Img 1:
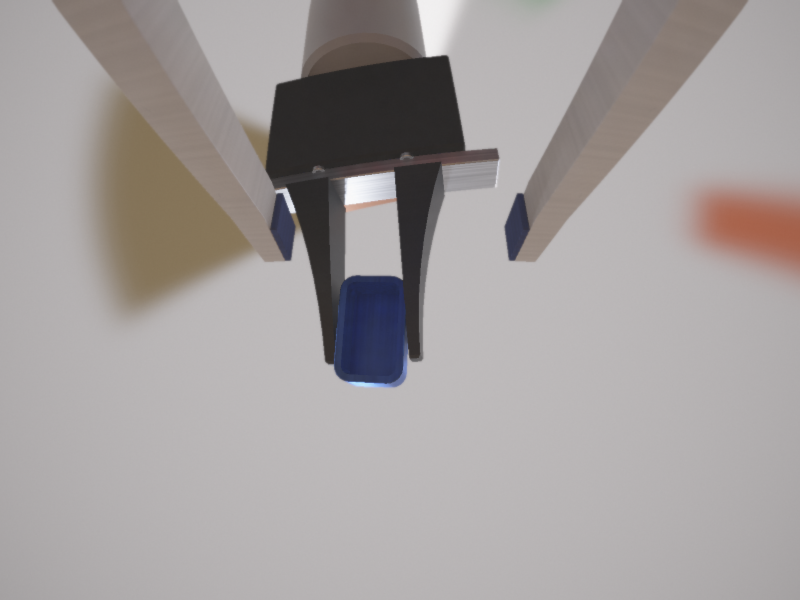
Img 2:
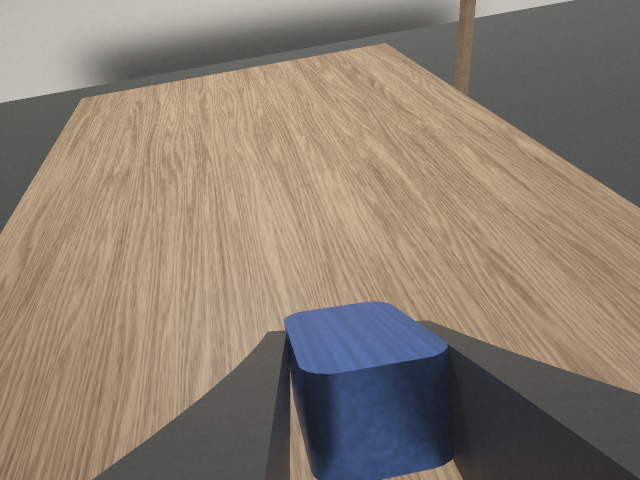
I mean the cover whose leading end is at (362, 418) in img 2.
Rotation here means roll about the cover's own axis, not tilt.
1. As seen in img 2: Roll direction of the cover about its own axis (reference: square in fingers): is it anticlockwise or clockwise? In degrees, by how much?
anticlockwise, 6 degrees

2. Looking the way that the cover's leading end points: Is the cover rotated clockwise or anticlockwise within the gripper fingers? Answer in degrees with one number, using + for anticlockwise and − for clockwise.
6

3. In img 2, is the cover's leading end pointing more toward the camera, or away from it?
away

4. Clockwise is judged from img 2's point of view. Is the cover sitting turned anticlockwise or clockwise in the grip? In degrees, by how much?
anticlockwise, 6 degrees

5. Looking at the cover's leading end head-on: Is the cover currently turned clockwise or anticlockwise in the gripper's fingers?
clockwise
